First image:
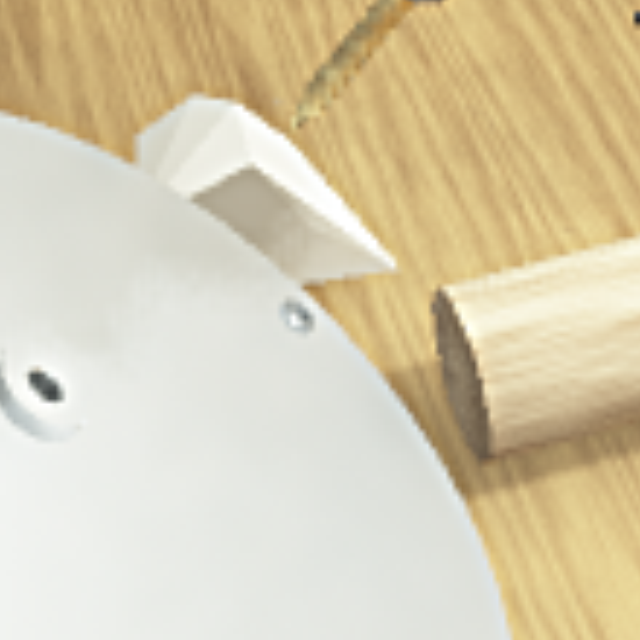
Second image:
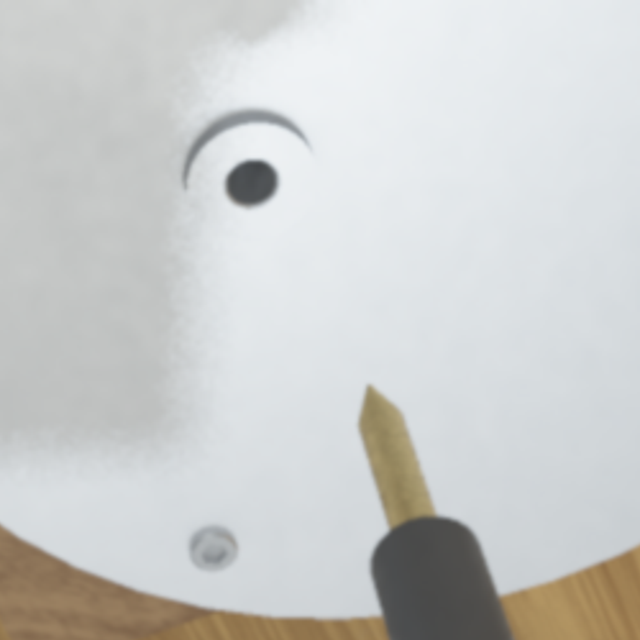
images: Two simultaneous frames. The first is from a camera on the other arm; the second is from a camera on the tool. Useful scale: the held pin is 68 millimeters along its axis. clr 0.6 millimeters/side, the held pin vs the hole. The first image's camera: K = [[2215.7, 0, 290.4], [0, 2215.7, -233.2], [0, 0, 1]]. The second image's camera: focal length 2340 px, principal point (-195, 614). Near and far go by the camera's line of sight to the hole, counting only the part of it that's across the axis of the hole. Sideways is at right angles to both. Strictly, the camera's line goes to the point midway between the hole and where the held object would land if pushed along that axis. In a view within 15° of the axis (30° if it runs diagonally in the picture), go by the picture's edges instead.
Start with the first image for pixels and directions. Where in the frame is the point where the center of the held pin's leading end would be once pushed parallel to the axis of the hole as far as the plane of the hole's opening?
(78, 385)
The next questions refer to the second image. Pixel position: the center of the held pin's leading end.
(369, 386)
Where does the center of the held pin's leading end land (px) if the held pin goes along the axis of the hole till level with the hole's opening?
(292, 147)
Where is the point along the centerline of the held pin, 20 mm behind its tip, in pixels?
(416, 534)
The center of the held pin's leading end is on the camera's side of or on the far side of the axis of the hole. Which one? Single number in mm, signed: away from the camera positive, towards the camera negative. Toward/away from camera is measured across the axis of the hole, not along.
-2.3
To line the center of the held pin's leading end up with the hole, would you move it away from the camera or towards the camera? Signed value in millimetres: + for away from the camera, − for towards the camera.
2.3
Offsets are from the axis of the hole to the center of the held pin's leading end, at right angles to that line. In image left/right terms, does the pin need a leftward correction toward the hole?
Yes
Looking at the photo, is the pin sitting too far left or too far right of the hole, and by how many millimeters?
Too far right, 4.4 mm
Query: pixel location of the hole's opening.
(251, 183)
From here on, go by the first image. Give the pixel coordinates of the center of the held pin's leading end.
(290, 129)
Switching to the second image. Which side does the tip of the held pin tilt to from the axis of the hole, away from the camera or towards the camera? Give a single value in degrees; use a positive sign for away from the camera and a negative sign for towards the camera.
0
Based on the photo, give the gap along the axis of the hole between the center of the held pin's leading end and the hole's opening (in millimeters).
42.4
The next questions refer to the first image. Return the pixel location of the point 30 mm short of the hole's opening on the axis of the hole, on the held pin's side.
(194, 203)
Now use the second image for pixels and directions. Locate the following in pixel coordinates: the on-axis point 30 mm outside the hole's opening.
(298, 347)
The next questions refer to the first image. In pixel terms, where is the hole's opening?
(46, 384)
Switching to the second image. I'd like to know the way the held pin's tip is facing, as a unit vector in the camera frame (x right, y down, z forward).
[0.03, -0.59, 0.80]
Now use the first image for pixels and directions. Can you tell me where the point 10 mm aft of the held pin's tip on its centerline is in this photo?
(343, 64)
